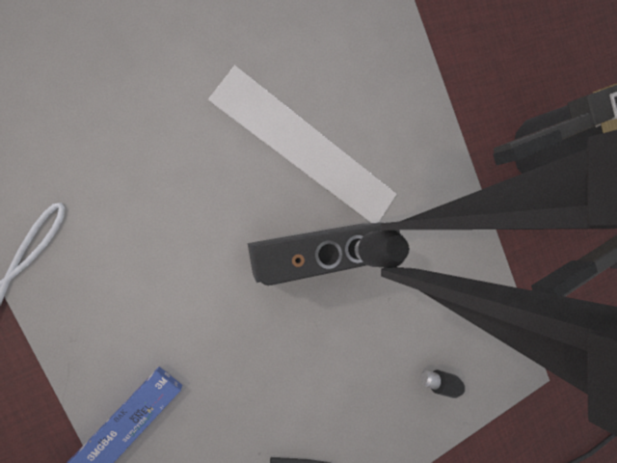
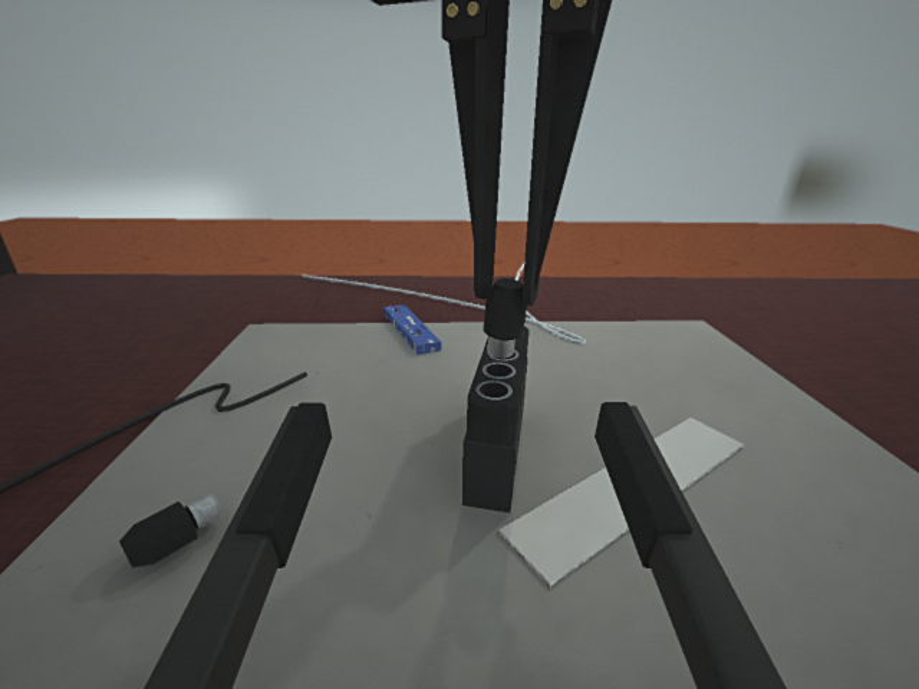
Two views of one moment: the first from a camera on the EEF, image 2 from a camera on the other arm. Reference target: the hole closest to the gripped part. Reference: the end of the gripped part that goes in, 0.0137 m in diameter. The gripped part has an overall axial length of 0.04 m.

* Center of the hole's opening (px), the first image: [358, 249]
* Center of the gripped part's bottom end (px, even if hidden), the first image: [363, 249]
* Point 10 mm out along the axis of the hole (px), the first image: [364, 249]
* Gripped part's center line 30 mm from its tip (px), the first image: [388, 248]
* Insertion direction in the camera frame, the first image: [-0.24, 0.00, 0.97]
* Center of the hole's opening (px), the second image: [498, 370]
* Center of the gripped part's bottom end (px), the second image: [499, 354]
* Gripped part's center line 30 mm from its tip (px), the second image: [506, 301]
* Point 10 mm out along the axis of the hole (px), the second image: [499, 353]
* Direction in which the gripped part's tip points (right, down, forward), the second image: [-0.07, 0.87, 0.48]
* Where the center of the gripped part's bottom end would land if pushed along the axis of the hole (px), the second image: [499, 370]
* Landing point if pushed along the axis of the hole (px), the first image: [357, 249]
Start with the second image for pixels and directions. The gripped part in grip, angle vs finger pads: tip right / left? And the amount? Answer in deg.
Left, 4 deg
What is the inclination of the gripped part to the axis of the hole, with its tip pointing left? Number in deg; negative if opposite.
+4
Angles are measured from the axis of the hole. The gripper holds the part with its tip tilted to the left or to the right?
The tip is tilted to the left.
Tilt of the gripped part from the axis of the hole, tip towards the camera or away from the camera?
Away
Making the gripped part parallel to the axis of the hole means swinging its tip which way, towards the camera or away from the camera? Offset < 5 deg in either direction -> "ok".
ok
